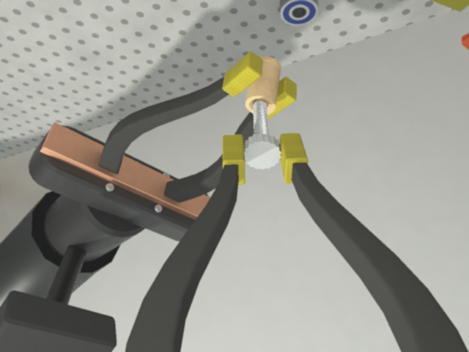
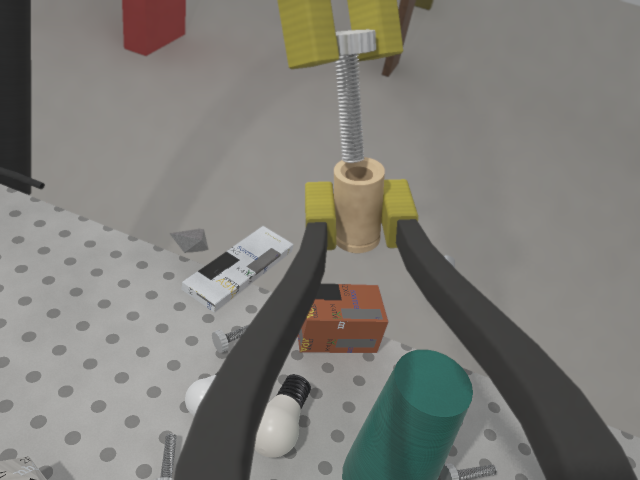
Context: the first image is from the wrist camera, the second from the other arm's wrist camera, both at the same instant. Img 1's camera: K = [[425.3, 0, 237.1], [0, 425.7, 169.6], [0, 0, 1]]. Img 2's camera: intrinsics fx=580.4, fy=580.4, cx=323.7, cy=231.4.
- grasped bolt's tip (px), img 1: (259, 106)
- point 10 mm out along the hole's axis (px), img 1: (257, 124)
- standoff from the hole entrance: 2.1 mm
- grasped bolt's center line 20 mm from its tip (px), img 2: (348, 81)
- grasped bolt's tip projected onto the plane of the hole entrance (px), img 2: (353, 166)
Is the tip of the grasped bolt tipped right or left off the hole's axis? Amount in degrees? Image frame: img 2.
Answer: 5° right
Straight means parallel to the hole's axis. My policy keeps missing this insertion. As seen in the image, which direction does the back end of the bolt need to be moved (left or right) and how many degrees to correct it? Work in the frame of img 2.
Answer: Right, 5 degrees
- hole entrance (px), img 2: (359, 170)
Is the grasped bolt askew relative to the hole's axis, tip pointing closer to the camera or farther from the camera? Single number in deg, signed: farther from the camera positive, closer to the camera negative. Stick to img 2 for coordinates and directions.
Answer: -17
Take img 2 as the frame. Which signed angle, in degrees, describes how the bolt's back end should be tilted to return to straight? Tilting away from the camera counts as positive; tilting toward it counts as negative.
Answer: -17°
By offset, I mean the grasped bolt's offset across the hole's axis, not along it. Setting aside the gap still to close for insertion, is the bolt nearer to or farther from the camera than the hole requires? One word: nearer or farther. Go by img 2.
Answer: farther
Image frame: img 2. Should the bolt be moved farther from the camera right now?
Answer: No
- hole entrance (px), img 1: (260, 105)
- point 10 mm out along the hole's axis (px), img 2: (360, 136)
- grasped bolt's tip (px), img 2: (353, 159)
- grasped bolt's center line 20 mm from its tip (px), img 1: (261, 136)
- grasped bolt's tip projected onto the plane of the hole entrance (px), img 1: (260, 102)
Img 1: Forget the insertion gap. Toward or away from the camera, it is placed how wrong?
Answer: Too much toward the camera
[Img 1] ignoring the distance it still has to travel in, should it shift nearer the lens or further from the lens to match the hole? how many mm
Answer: further from the lens, 2.4 mm
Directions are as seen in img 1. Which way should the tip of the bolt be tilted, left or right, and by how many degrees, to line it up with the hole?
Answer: Right, 7 degrees
